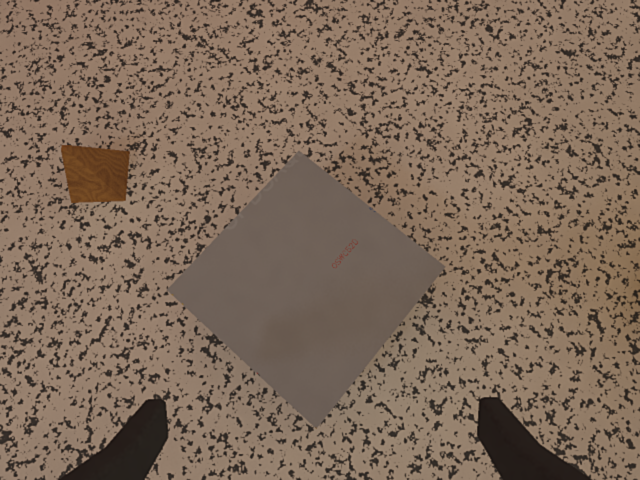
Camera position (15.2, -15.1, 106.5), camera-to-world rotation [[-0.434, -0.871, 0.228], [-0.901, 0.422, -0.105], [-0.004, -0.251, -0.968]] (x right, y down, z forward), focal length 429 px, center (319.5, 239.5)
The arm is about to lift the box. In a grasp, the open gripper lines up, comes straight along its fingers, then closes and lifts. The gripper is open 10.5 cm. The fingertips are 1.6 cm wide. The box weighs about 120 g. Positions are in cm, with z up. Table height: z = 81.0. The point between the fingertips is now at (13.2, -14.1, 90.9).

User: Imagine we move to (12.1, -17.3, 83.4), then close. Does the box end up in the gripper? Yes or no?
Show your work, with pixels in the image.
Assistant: Open fingertips: (285, 389) and (490, 387)
Their height above the table: 2.4 cm
Way in: a finger hits the box at (280, 389).
Answer: No

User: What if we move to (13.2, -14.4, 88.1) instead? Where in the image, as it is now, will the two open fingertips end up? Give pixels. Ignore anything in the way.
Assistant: (198, 406) and (459, 404)

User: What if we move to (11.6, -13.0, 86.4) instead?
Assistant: (192, 451) and (437, 450)

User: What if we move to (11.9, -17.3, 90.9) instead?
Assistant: (269, 412) and (579, 410)

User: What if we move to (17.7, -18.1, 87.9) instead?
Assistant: (240, 268) and (479, 266)

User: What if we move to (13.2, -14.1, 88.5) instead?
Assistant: (188, 410) and (456, 409)
